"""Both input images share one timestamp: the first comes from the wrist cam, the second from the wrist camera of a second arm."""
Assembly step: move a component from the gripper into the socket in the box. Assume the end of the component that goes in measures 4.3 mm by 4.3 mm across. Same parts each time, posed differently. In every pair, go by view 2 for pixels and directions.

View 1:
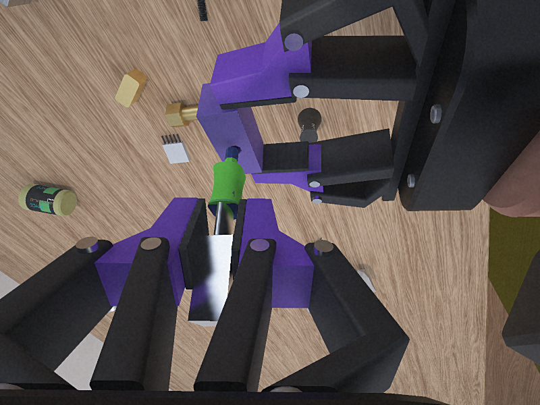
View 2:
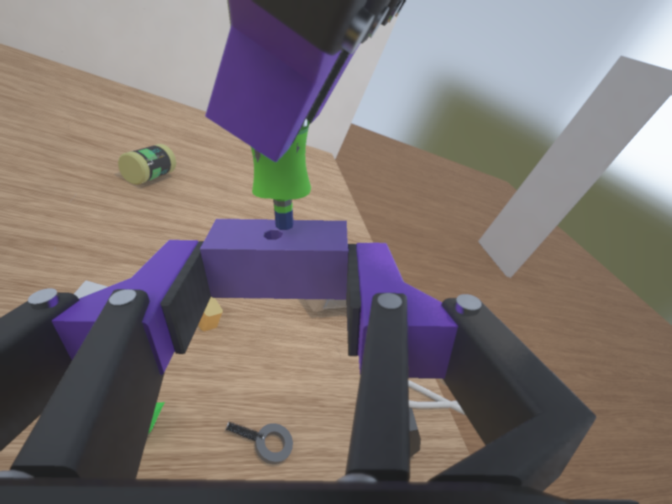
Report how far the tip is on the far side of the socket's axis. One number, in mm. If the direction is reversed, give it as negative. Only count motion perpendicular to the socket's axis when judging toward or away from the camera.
-1

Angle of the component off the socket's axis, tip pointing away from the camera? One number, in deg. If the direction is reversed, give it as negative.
0

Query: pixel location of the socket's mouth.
[273, 234]

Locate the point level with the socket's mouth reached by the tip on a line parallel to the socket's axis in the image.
[285, 235]

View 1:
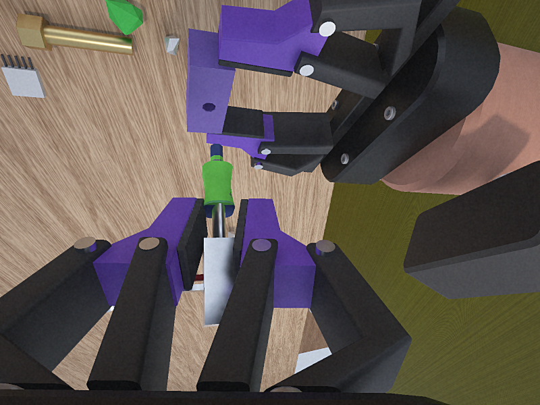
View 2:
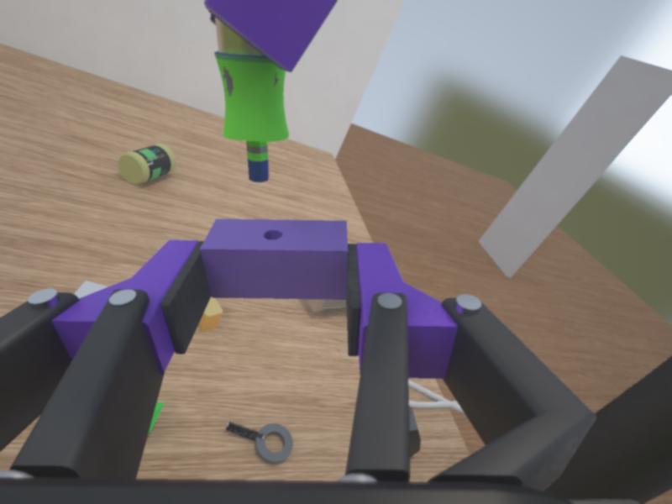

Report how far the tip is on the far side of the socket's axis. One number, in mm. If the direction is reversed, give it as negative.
-2

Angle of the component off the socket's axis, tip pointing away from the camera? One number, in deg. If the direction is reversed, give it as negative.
-2

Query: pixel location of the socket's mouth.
[273, 234]

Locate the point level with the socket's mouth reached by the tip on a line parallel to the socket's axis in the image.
[265, 238]

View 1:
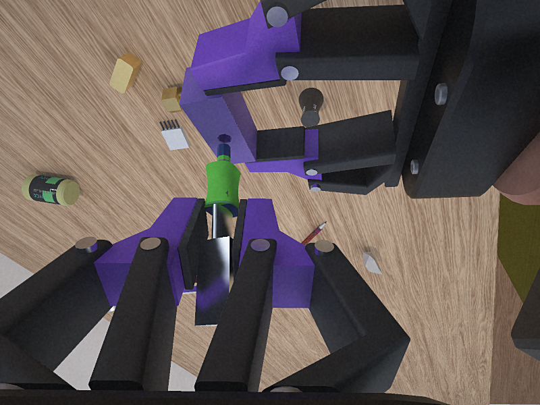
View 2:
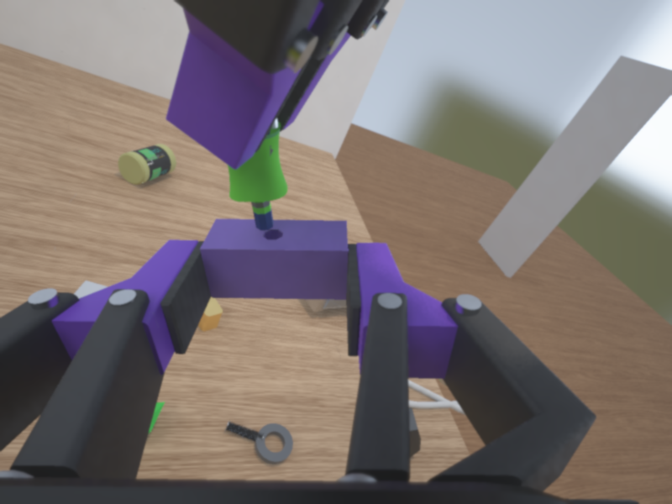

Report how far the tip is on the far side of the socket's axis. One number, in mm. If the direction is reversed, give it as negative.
1

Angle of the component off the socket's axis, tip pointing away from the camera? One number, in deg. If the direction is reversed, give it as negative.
3

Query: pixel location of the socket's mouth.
[273, 234]

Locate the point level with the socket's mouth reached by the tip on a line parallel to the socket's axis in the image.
[265, 232]
